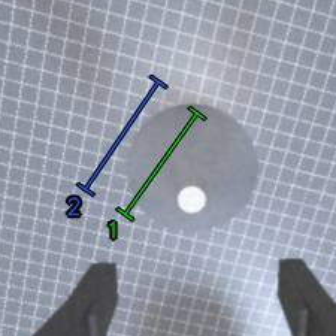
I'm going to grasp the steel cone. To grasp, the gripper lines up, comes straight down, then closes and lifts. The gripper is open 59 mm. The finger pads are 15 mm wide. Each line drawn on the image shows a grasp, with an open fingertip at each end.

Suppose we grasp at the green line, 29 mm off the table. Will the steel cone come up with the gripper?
No
